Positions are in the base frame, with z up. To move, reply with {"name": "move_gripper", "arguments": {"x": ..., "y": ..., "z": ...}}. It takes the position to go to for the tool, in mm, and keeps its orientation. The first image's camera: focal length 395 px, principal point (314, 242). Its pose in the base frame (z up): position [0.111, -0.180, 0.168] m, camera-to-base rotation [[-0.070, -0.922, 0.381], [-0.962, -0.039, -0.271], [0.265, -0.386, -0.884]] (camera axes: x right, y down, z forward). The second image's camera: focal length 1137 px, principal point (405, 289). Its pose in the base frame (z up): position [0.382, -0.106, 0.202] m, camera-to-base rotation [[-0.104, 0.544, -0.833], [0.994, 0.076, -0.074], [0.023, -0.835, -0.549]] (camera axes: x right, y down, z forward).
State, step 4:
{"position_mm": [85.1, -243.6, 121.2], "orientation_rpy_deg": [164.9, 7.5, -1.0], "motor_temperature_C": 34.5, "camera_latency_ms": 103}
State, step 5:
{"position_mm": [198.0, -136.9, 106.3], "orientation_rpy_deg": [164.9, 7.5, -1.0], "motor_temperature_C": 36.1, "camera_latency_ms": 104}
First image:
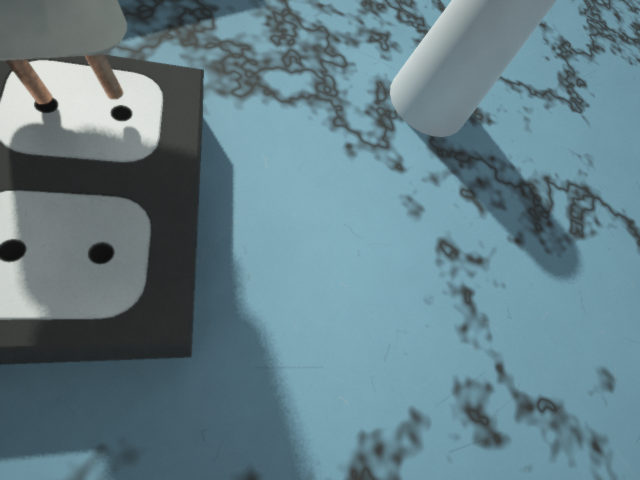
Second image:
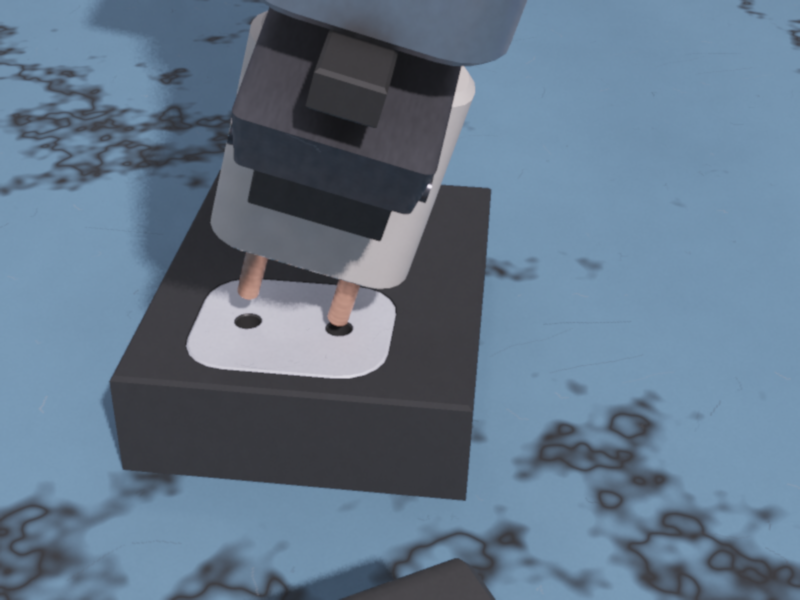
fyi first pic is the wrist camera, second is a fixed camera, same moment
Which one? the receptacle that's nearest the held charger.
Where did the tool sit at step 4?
[85.1, -243.6, 121.2]

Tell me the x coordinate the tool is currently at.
198.0
